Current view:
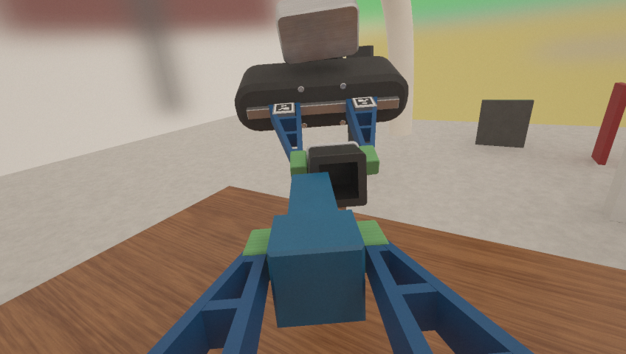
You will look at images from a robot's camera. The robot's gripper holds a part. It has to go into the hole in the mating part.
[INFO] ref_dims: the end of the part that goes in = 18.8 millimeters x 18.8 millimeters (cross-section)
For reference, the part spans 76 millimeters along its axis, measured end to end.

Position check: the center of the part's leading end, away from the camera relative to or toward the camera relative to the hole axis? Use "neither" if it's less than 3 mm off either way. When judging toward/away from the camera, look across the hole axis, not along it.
neither

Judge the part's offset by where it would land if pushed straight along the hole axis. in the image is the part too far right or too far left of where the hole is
too far left

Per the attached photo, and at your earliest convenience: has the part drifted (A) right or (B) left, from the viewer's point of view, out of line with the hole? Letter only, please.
B

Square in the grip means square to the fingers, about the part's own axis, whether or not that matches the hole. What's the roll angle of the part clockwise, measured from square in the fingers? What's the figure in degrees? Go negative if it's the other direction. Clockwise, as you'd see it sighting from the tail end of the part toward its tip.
0

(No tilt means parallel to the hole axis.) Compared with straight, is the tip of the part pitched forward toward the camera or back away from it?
The tip is pitched forward toward the camera.

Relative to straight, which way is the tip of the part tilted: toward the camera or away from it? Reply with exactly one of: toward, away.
toward

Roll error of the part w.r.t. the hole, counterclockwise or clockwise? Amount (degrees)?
0 degrees

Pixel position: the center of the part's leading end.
[311, 190]

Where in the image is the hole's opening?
[339, 181]

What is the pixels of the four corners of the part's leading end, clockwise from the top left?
[291, 174], [327, 171], [329, 204], [295, 207]

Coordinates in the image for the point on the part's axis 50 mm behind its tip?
[315, 241]

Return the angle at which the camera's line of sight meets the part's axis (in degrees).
22 degrees

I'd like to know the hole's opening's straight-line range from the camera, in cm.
15.1 cm

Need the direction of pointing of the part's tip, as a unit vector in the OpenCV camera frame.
[-0.03, -0.33, 0.94]

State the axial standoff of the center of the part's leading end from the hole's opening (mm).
1 mm

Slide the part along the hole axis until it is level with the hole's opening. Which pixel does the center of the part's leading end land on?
[311, 189]
